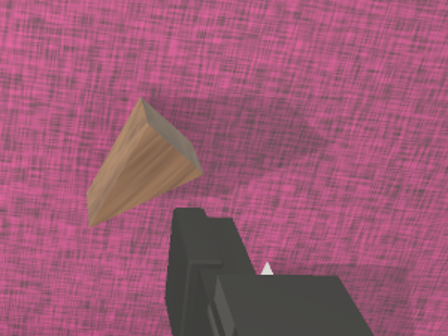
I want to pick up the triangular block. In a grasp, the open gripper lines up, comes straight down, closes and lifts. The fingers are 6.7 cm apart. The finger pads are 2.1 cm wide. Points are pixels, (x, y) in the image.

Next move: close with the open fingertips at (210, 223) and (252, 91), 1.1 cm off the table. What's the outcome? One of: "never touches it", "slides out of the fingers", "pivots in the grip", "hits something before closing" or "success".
never touches it
